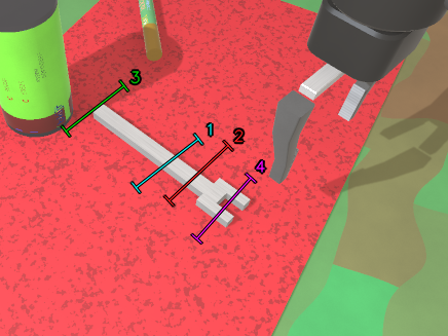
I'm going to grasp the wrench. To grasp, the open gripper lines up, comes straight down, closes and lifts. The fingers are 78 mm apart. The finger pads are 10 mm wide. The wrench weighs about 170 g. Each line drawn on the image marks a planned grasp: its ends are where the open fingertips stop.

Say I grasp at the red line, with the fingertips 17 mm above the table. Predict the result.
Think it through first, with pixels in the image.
Open fingertips: (169, 200) and (228, 145)
Way in: clear.
Between the pads: nothing. They close 9 mm short of it.
Answer: The fingers miss it, and close on air.
